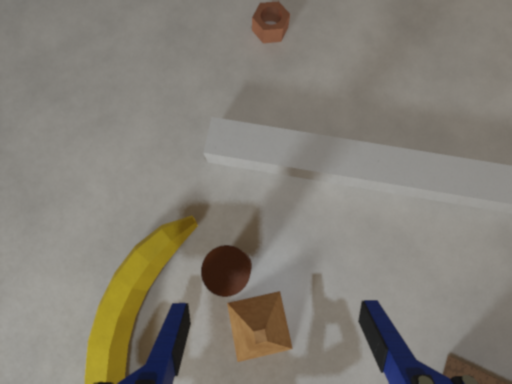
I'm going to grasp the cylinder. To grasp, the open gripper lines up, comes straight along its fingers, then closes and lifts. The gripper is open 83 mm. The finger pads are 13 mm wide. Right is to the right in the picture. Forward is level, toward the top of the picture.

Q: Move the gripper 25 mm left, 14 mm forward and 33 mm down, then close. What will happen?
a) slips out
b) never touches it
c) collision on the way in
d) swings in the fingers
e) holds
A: e

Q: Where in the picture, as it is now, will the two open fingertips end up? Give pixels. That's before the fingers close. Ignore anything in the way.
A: (161, 279) and (297, 277)

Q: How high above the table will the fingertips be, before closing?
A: 60 mm
